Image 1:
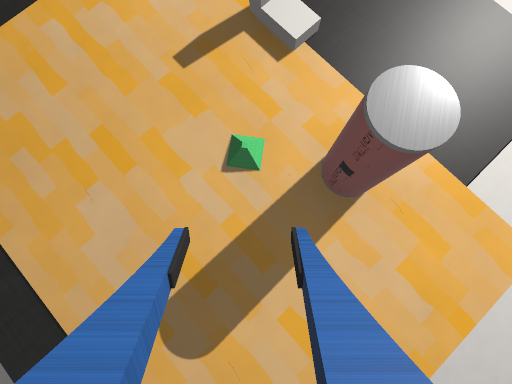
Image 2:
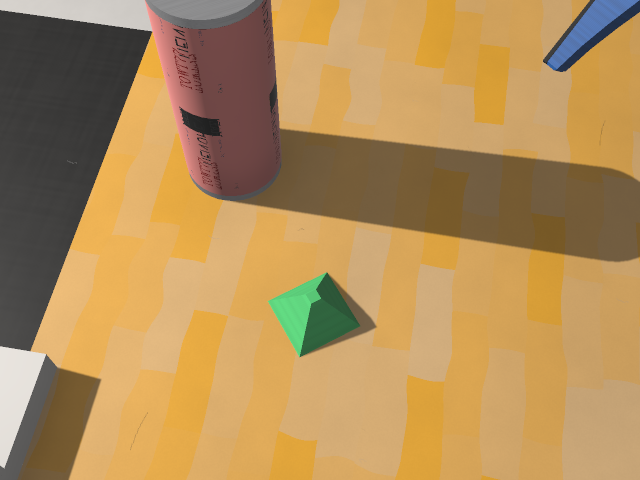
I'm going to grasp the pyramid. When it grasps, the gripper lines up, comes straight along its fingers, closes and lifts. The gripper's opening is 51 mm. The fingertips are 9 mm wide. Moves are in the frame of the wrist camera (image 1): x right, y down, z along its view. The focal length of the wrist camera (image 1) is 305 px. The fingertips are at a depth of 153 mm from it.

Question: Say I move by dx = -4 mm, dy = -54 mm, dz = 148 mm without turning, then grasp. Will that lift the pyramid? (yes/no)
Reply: no

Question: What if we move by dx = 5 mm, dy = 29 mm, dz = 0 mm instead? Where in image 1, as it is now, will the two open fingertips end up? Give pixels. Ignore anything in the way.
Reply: (199, 292) and (301, 292)

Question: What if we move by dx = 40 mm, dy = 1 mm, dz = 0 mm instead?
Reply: (269, 235) and (371, 235)
